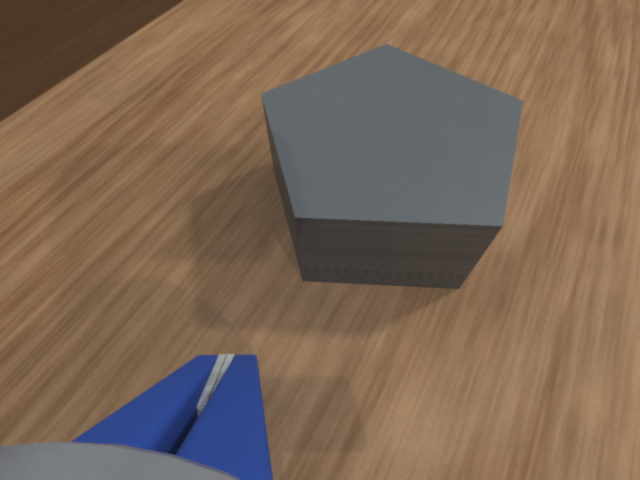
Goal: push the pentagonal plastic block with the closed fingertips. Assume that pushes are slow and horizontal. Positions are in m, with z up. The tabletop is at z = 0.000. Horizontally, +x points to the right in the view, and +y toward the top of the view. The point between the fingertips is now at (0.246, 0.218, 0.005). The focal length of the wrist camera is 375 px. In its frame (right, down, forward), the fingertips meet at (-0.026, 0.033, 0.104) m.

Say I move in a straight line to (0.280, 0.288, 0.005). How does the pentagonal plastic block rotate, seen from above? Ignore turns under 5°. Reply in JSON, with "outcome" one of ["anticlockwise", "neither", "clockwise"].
{"outcome": "clockwise"}

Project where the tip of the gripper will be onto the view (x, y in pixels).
(341, 172)

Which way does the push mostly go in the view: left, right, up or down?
up

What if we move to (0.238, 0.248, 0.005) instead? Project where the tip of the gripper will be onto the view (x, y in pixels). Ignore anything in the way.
(215, 265)

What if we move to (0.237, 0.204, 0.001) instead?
(192, 417)
